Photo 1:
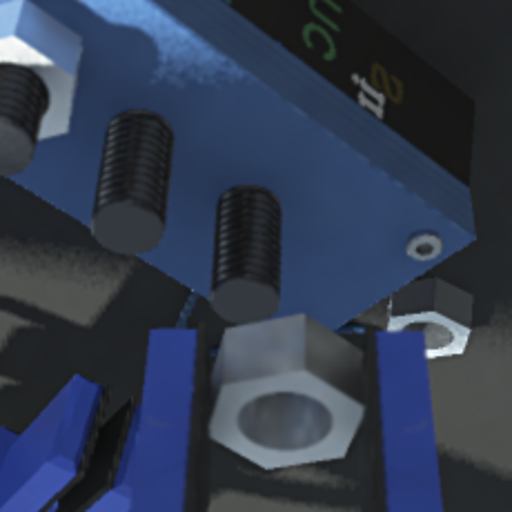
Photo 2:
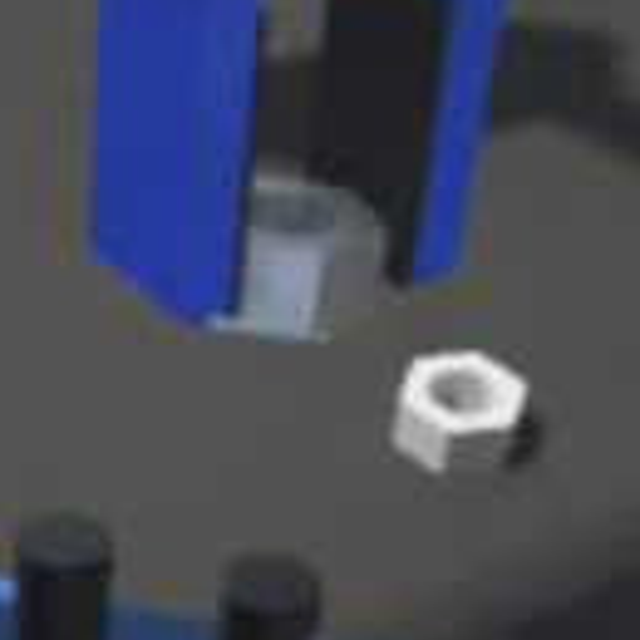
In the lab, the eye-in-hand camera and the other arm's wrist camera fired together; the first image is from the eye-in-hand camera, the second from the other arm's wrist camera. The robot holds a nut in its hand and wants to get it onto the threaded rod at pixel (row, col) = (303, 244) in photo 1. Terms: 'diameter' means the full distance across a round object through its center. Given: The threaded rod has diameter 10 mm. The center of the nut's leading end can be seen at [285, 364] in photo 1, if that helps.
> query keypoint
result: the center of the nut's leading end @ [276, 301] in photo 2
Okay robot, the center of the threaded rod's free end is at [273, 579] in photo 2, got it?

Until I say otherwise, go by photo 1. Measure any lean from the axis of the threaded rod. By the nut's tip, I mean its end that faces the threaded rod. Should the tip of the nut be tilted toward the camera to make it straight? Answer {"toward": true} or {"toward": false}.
{"toward": true}
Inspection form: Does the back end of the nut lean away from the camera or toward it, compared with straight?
The back end leans 2.1° toward the camera.
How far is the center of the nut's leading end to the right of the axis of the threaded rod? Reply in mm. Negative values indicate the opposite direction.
+5.3
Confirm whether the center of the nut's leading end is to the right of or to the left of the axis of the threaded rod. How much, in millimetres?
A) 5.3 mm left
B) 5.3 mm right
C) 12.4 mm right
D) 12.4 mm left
B
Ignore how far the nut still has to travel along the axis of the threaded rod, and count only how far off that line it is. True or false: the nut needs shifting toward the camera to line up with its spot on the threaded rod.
False
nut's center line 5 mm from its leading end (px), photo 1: [285, 397]
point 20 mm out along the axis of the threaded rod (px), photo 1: [239, 422]
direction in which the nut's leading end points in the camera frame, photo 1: [0.07, -0.72, 0.70]
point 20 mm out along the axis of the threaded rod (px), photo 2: [301, 389]
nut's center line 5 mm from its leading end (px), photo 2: [281, 250]
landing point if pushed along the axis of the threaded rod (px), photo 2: [250, 497]
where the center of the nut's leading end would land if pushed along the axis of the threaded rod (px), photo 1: [286, 234]
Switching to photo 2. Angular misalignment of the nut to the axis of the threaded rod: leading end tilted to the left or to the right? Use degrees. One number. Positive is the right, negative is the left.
+1.1
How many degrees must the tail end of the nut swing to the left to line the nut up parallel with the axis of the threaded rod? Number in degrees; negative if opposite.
-1.1
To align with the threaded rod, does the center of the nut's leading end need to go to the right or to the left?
right
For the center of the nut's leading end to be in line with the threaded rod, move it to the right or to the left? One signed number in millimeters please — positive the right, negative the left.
+3.3
